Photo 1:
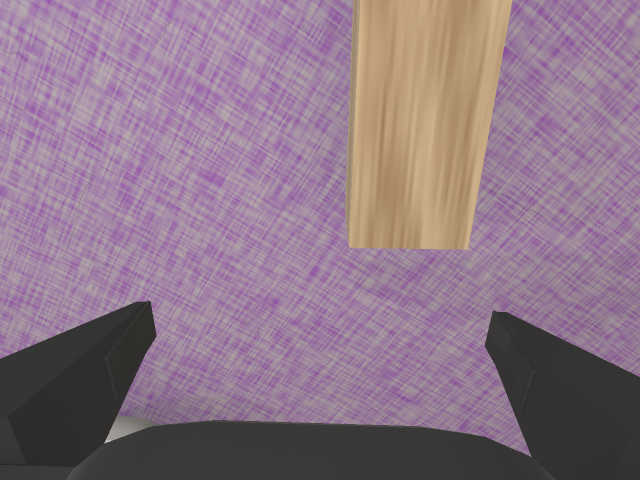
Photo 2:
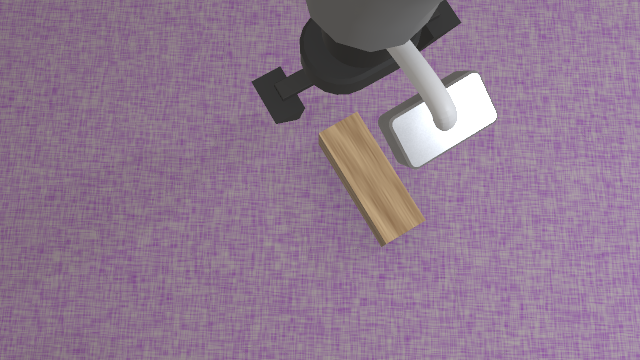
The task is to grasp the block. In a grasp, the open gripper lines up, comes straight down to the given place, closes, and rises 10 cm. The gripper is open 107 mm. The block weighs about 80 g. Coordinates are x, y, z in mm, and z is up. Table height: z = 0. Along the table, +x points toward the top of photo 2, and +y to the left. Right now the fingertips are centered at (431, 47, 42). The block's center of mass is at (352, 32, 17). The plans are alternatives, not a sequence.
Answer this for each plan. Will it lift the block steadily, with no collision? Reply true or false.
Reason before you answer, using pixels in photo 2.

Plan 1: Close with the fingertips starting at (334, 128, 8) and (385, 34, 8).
Open fingertips: (257, 202) and (366, 144)
Their height above the table: 8 mm
Way in: a finger hits the block at (373, 143).
Answer: false

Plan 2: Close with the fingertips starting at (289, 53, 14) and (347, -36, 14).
Open fingertips: (345, 255) and (449, 186)
Their height above the table: 14 mm
Way in: clear.
The fingers overlap it by 19 mm from their tips.
Width at the pads: 37 mm
Once gripped, the pads press on it head-on.
Weight: about 80 g
Center of mass: (369, 180), 42 mm horizontally from the middle of where it's gripped
The pads can hold that.
Answer: true

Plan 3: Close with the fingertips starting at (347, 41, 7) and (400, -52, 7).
Open fingertips: (358, 188) and (462, 128)
Their height above the table: 7 mm
Way in: a finger hits the block at (356, 176).
Answer: false

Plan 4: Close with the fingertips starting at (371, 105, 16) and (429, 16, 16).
Open fingertips: (283, 158) and (386, 93)
Their height above the table: 16 mm
Way in: clear.
The fingers overlap it by 17 mm from their tips.
Width at the pads: 37 mm
Once gripped, the pads press on it head-on.
Weight: about 80 g
Center of mass: (369, 180), 52 mm horizontally from the middle of where it's gripped
The pads can hold that.
Answer: true

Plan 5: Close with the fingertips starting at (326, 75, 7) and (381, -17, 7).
Open fingertips: (319, 212) and (423, 149)
Their height above the table: 7 mm
Way in: clear.
The fingers overlap it by 27 mm from their tips.
Width at the pads: 37 mm
Once gripped, the pads press on it head-on.
Weight: about 80 g
Center of mass: (369, 180), 1 mm horizontally from the middle of where it's gripped
The pads can hold that.
Answer: true

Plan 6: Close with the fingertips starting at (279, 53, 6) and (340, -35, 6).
Open fingertips: (345, 268) and (446, 196)
Their height above the table: 6 mm
Way in: clear.
The fingers overlap it by 27 mm from their tips.
Width at the pads: 38 mm
Once gripped, the pads press on it head-on.
Weight: about 80 g
Center of mass: (369, 180), 50 mm horizontally from the middle of where it's gripped
The pads can hold that.
Answer: true
